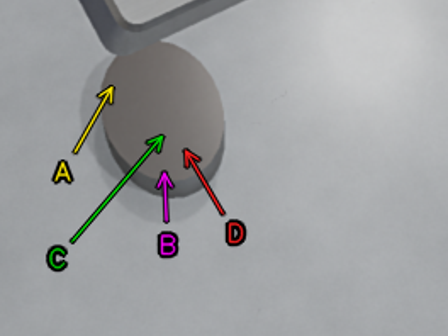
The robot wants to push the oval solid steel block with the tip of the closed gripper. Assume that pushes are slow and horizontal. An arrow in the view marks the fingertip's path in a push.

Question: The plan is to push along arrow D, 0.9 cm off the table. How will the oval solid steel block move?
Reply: It slides along with almost no turn.
